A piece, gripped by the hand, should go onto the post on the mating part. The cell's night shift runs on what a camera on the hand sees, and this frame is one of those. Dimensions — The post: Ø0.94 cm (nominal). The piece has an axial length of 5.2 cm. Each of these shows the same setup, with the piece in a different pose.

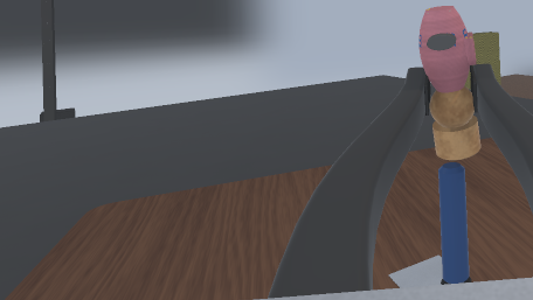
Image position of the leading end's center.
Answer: (458, 149)
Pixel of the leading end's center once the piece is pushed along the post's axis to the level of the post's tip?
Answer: (459, 162)

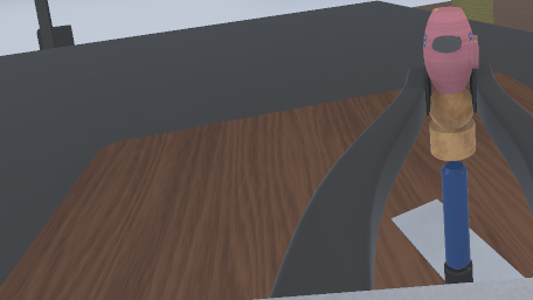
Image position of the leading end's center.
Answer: (453, 150)
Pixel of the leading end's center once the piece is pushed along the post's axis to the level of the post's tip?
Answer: (454, 165)

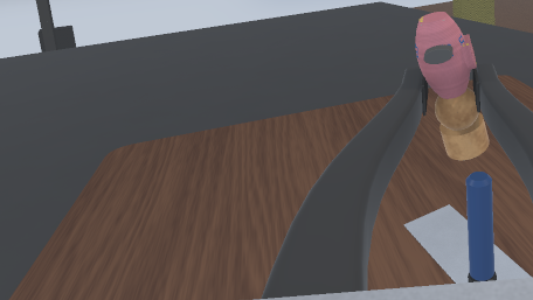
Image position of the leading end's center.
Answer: (467, 146)
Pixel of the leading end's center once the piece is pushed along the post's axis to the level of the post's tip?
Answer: (468, 168)

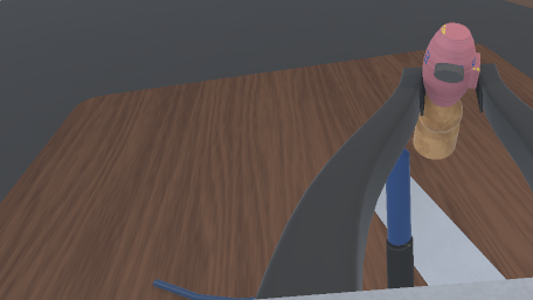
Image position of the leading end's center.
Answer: (434, 142)
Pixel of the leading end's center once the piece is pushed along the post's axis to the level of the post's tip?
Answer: (434, 149)

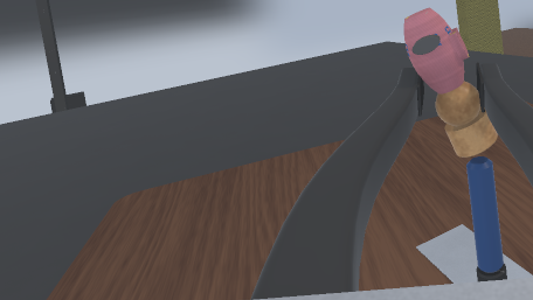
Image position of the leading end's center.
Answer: (477, 144)
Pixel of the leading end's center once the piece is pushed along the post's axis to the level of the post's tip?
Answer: (478, 157)

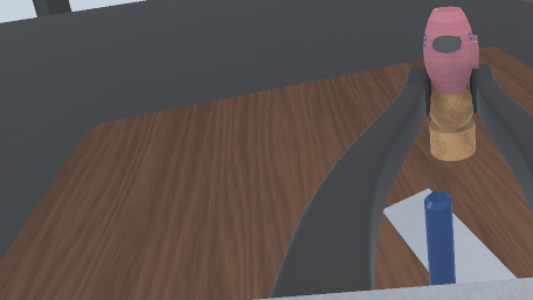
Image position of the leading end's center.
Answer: (453, 150)
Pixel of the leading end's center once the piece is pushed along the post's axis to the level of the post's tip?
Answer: (454, 172)

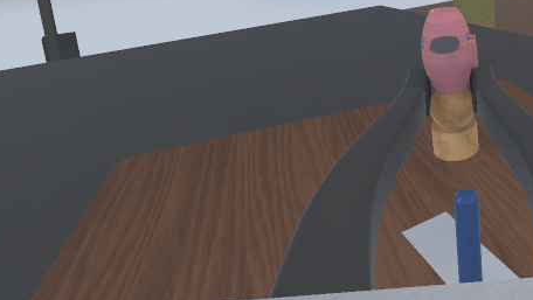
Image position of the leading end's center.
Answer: (456, 149)
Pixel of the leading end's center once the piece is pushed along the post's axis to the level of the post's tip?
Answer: (459, 202)

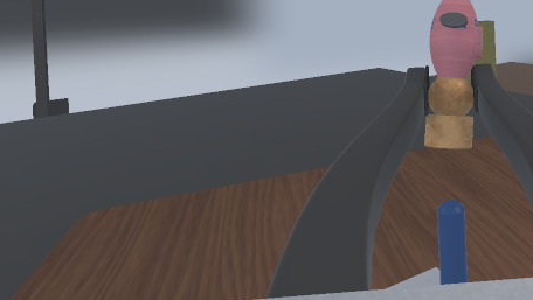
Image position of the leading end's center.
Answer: (448, 146)
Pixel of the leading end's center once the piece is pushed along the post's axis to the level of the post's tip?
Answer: (450, 203)
